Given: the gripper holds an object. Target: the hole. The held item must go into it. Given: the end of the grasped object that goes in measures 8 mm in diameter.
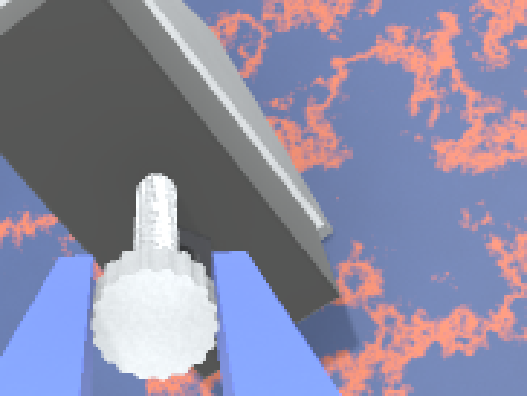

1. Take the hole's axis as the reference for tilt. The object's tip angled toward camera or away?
away
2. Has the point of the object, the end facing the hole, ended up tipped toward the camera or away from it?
Away from it
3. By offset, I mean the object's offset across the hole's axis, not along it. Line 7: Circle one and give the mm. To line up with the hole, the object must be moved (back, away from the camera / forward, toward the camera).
Back, away from the camera, 19 mm
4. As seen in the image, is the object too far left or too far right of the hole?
Too far left
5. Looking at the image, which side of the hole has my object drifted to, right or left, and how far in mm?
Left, 4 mm
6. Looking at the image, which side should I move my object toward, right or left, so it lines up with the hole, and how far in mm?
Right, 4 mm
